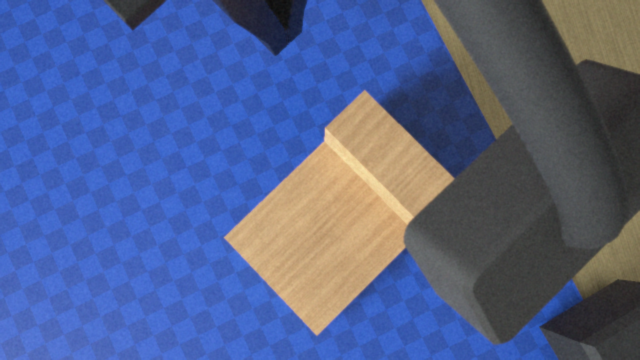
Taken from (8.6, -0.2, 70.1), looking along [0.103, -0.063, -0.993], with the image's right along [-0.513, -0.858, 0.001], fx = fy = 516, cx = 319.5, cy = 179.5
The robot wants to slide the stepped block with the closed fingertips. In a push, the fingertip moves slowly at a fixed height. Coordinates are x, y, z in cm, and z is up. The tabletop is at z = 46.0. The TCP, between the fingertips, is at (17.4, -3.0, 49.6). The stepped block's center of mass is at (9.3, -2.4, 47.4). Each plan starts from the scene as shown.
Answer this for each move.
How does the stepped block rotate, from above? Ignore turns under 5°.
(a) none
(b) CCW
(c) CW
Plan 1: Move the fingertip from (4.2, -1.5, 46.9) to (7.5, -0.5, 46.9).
c
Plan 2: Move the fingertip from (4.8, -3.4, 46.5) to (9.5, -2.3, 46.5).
a
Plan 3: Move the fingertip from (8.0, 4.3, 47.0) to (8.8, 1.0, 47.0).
a
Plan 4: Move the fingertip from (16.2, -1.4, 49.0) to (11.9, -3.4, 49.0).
c
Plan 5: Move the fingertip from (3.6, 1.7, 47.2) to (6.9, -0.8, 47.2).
c
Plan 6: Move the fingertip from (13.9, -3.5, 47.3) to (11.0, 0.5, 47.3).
b
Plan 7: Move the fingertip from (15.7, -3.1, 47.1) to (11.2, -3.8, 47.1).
c
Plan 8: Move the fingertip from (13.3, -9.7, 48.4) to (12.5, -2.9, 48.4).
b
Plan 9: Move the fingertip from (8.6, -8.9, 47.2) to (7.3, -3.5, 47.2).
c
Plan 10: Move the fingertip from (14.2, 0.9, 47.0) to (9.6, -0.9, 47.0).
b
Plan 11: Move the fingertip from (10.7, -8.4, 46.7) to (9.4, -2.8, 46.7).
a
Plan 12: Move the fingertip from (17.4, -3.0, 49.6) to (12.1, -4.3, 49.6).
c
